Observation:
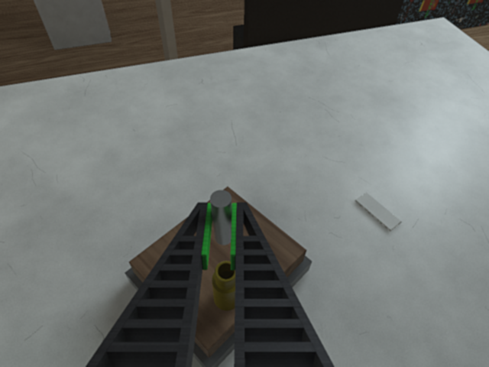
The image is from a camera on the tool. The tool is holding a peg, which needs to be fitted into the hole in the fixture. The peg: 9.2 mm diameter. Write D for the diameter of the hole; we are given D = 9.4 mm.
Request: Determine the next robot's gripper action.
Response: Move the peg 0.6 mm right and 6.0 mm toward the camera. Then slide it straight in.
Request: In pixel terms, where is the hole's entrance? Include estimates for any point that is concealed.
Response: [226, 271]
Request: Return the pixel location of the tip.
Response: [223, 236]
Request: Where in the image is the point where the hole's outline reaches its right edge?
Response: [234, 270]
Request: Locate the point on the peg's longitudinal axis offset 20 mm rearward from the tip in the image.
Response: [222, 215]
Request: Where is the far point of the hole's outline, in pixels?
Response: [225, 263]
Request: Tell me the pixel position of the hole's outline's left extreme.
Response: [217, 271]
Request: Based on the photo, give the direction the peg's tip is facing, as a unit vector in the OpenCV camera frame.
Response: [0.00, 0.60, 0.80]
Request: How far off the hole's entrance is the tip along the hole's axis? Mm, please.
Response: 26.6 mm
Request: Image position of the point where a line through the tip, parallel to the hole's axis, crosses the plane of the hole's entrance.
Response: [224, 261]
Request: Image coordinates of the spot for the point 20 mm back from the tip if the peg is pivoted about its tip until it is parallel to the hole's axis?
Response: [222, 214]
